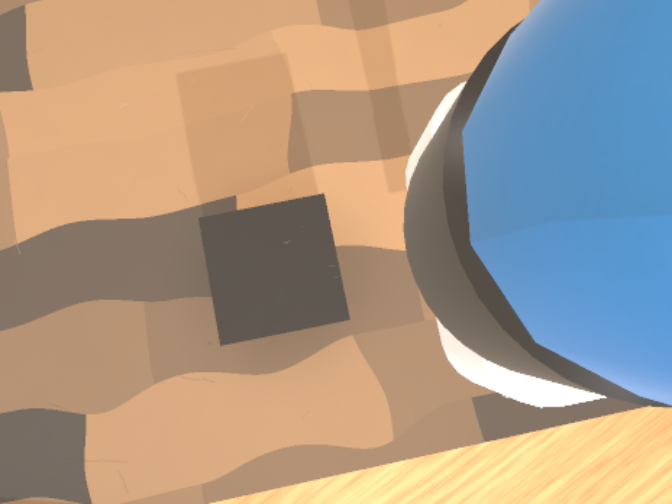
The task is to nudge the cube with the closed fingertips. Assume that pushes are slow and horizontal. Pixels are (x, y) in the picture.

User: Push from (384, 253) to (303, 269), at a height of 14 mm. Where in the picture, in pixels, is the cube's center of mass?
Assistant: (277, 273)

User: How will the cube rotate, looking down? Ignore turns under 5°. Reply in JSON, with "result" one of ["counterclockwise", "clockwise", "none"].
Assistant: {"result": "none"}
